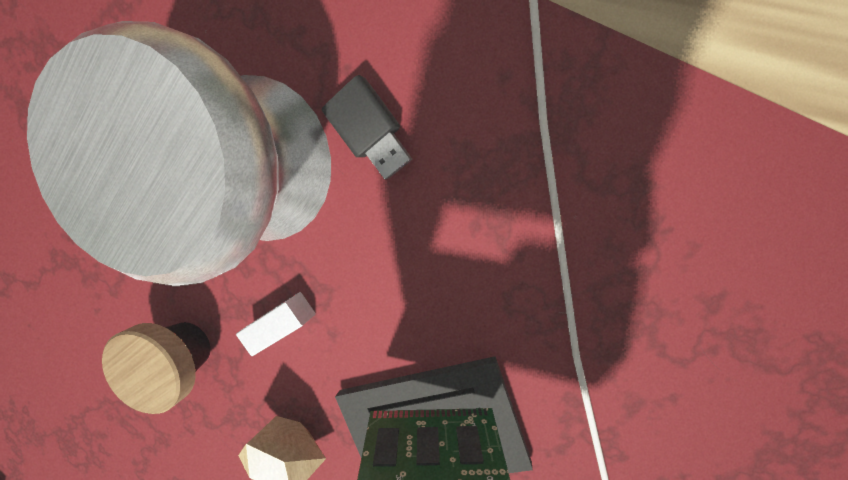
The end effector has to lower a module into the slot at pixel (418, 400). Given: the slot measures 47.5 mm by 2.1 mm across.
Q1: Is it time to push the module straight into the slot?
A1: No. Tilt the module's back end 12 degrees left, pivoting on its leading end. Twist it 19 degrees counterclockwise, as seen from its back end. Shift the module 6 mm left and 4 mm away from the camera. Then push it straight in.
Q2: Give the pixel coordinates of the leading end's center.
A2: (431, 410)
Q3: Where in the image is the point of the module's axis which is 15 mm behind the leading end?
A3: (432, 442)
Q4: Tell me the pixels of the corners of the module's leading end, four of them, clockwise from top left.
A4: (371, 410), (491, 407), (490, 410), (371, 413)
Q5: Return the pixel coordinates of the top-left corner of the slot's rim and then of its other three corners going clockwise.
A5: (367, 408), (472, 387), (474, 392), (369, 412)
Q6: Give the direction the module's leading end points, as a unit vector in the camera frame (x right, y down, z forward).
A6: [0.00, -0.28, 0.96]
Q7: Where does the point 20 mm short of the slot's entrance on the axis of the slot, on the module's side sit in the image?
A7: (407, 436)
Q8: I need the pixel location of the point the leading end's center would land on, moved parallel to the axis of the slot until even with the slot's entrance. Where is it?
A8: (434, 396)
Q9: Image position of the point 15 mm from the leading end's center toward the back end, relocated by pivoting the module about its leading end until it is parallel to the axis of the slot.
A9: (423, 439)
